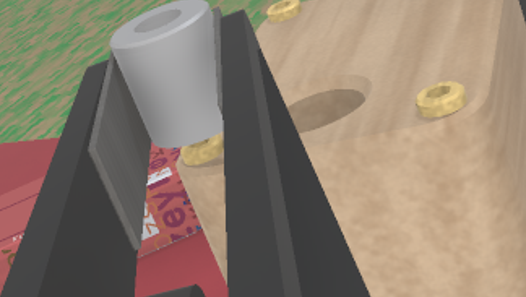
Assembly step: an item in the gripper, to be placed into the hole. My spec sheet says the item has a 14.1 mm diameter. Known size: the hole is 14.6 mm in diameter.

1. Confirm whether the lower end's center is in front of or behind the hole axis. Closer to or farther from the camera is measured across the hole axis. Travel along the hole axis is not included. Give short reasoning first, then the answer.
Lower end at x=199, y=121, hole at x=312, y=103
Gap along the axis ≈ 7.4 mm
Pushed straight in, it lands at x=219, y=167
Its miss has a component of 24.7 px toward the viewer
Scale that way ≈ 2.77 px/mm
Offset = 24.7 / 2.77 = 8.9 mm
So: in front
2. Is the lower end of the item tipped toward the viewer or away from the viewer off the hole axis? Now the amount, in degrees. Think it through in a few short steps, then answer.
Lower end at x=199, y=121
10 mm back along its center line: x=172, y=56
If it were straight, that would be at x=172, y=56
The difference has a component of 0.0 px toward the viewer
At about 2.27 px/mm, that's 0.0 / 2.27 = 0.0 mm
Its top leans asin(0.0 / 10) = 0° that way
So: 0 degrees
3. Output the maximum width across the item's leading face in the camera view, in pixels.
103 px
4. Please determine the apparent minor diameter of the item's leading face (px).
37 px
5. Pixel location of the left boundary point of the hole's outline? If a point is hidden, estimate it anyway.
x=266, y=122
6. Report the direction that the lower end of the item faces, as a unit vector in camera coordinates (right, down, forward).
[0.37, 0.87, 0.31]
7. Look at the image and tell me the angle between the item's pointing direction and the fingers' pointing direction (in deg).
90 degrees
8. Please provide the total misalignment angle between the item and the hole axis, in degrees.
0 degrees
